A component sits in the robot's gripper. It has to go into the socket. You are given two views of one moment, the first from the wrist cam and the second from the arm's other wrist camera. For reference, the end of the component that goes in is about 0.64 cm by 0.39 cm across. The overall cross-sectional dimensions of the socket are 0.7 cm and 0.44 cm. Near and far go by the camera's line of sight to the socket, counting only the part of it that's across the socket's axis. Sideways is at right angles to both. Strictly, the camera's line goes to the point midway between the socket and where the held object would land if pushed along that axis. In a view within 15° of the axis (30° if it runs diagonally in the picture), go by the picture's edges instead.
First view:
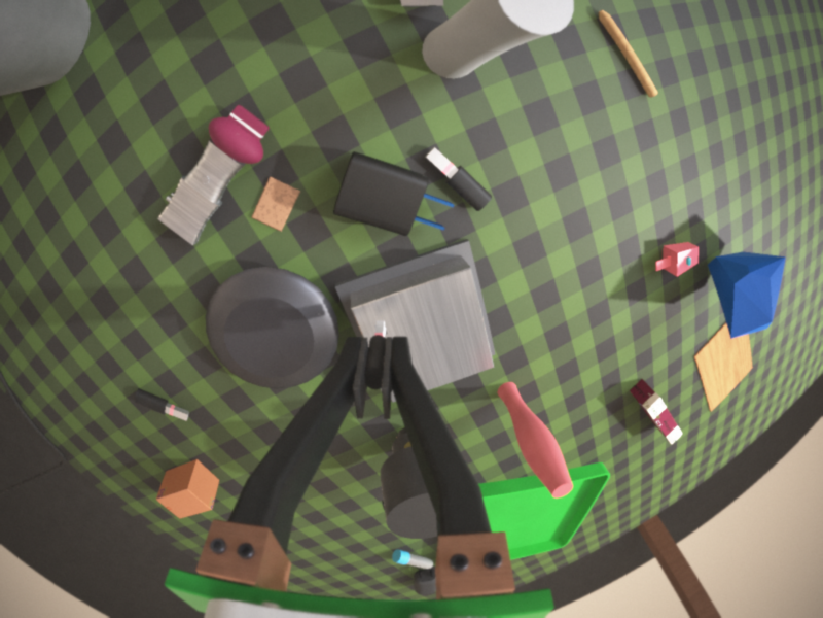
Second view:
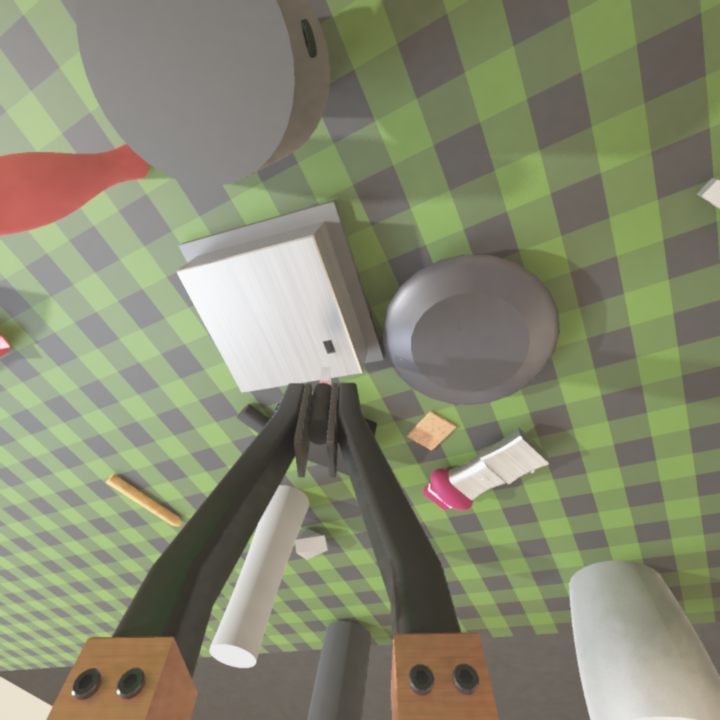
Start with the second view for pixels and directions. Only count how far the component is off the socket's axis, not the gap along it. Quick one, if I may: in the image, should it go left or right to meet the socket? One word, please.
left
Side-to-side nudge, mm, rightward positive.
-3.2 mm
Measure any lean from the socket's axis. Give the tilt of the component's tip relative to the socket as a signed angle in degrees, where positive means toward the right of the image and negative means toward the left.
-7°
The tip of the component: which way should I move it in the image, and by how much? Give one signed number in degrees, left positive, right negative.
-7°
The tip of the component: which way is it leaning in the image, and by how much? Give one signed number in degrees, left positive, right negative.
7°
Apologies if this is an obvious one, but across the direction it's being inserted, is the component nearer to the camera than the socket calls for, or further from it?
further
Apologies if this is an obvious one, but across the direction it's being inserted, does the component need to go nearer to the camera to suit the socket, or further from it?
nearer
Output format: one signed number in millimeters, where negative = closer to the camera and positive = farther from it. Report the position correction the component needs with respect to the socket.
-6.9
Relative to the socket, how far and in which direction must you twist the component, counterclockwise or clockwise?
Twist it 16° counterclockwise.
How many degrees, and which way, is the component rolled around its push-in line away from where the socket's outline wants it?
16° clockwise.
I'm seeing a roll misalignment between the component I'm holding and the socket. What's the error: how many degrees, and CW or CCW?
16° CW
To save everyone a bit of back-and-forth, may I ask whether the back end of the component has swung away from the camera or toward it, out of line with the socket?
Toward
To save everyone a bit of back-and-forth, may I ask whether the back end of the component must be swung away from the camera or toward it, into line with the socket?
Away
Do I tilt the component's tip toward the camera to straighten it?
Yes.
